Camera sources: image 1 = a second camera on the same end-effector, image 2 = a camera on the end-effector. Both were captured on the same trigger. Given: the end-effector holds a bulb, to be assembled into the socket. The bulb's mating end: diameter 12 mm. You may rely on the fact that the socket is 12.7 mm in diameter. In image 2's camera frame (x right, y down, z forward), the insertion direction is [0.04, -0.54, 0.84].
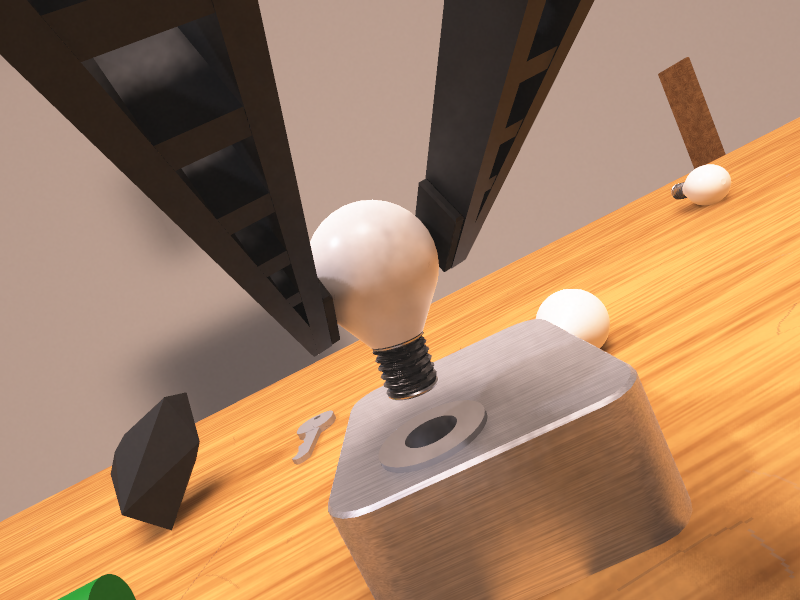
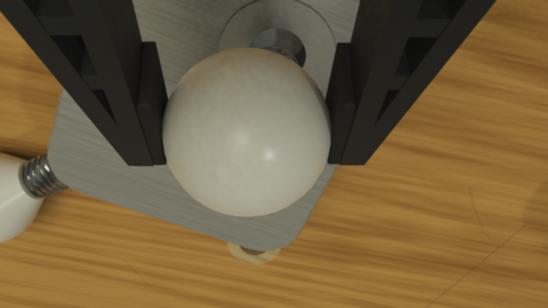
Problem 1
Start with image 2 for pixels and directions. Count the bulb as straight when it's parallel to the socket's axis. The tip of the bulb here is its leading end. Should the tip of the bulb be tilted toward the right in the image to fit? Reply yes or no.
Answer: no
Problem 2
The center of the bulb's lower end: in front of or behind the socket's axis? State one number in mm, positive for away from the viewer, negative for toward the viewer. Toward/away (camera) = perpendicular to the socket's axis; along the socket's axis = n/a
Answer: -0.8
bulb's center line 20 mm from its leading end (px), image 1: [384, 302]
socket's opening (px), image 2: [277, 55]
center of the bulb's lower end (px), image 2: [272, 72]
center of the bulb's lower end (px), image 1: [413, 388]
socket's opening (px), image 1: [430, 431]
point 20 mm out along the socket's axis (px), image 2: [273, 98]
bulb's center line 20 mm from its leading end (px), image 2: [255, 112]
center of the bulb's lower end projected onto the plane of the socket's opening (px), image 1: [434, 430]
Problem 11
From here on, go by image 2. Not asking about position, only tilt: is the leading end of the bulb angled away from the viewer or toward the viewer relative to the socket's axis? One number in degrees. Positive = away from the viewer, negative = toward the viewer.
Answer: 4
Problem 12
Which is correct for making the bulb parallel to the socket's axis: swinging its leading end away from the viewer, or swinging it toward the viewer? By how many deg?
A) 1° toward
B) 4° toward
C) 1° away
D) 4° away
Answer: B
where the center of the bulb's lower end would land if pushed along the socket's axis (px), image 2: [274, 52]
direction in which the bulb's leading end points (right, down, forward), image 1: [0.31, 0.94, 0.16]
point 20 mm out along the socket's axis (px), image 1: [391, 351]
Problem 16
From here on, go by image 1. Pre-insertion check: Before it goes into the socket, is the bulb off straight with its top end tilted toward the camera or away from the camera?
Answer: Its top end is tilted 3° toward the camera.
